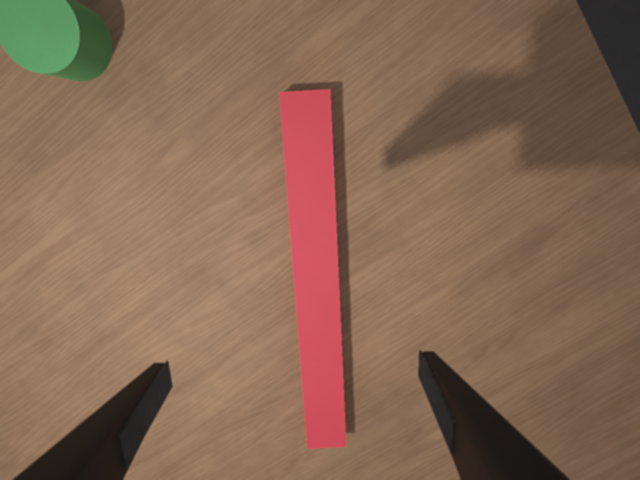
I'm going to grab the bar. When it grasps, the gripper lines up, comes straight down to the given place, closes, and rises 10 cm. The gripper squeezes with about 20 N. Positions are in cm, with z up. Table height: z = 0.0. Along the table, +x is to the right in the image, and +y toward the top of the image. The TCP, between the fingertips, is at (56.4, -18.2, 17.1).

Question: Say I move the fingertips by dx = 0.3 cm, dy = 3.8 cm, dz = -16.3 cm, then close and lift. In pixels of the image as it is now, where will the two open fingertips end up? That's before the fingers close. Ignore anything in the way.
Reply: (253, 184) and (366, 179)

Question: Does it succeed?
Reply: Yes

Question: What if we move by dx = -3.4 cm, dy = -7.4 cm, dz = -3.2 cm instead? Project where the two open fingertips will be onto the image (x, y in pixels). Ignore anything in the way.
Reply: (137, 472) and (312, 465)

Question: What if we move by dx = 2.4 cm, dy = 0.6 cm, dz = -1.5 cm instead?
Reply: (253, 333) and (477, 323)

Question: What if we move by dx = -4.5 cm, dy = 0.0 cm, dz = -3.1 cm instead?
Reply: (84, 326) and (284, 318)

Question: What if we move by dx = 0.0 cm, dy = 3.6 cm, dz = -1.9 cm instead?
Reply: (179, 248) and (411, 238)

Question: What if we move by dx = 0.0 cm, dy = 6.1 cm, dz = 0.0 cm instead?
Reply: (147, 182) and (433, 170)

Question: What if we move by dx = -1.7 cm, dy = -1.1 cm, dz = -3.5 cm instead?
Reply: (162, 346) and (353, 338)

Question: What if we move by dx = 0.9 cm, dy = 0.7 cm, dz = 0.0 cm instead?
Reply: (197, 353) and (448, 343)
